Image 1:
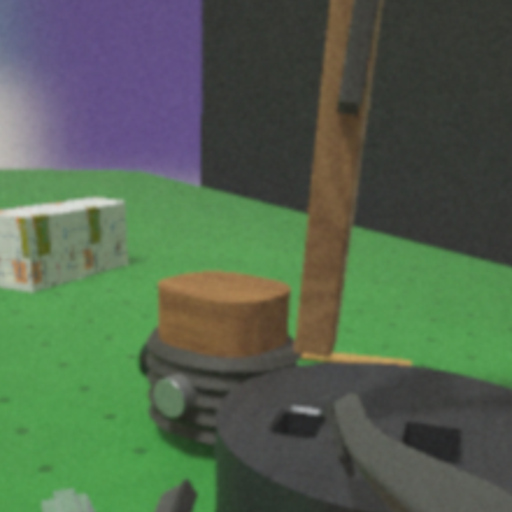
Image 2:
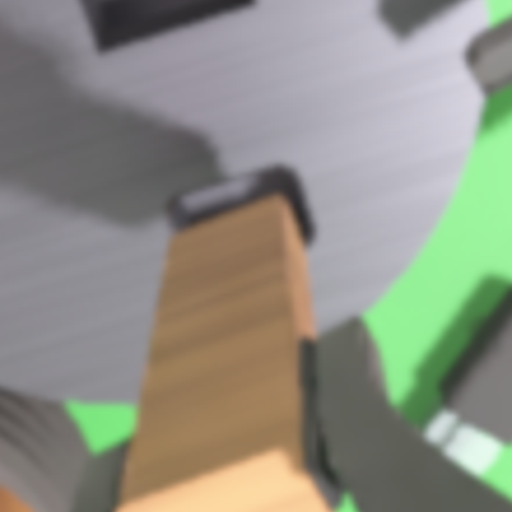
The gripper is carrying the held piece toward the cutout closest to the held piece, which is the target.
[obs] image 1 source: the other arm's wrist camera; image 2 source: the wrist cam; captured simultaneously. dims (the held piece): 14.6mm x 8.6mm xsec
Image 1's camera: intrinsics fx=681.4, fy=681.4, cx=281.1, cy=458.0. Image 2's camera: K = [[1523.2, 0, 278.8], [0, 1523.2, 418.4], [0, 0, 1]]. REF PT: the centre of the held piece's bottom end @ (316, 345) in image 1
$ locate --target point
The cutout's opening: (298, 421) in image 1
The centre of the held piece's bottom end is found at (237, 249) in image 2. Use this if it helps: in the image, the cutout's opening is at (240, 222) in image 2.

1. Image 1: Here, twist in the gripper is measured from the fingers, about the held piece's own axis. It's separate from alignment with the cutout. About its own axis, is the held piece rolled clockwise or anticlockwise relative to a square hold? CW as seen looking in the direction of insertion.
Clockwise
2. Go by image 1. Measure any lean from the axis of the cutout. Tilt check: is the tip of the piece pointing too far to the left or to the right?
left
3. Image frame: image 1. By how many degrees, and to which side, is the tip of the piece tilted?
2° to the left
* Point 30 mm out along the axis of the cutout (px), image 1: (307, 300)
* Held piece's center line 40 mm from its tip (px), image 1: (338, 158)
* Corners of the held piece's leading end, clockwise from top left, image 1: (302, 333), (337, 338), (331, 357), (293, 352)
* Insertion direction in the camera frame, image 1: [-0.06, 0.89, 0.45]
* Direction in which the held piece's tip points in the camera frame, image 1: [-0.09, 0.88, 0.46]
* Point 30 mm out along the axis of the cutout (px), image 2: (241, 302)
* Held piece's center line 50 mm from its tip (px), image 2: (232, 409)
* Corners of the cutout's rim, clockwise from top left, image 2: (166, 203), (290, 165), (314, 242), (192, 278)
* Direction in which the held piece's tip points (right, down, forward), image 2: [-0.02, -0.38, 0.93]
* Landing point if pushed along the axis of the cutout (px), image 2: (237, 201)
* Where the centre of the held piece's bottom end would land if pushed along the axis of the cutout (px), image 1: (309, 423)
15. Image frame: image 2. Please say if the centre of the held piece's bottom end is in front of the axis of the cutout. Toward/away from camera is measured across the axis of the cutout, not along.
Yes
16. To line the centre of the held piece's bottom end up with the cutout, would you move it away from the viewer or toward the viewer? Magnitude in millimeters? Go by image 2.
Away, 3 mm
